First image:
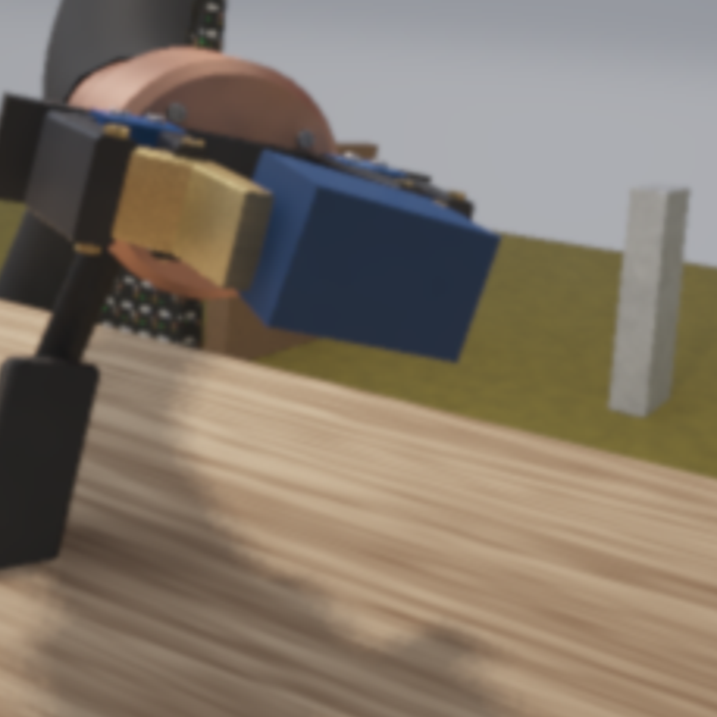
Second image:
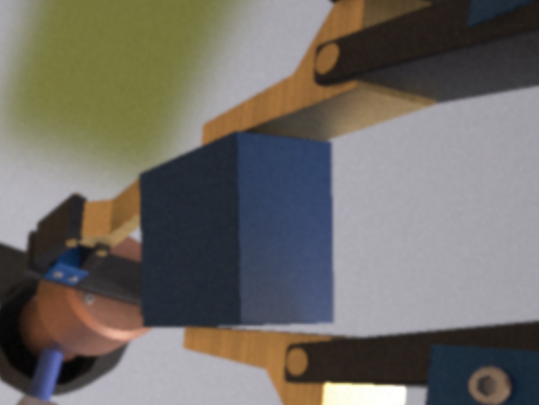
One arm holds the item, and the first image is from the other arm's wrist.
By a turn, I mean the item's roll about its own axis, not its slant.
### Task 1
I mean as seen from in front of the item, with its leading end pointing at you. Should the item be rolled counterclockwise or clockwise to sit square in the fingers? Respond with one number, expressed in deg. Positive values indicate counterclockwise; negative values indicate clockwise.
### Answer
5
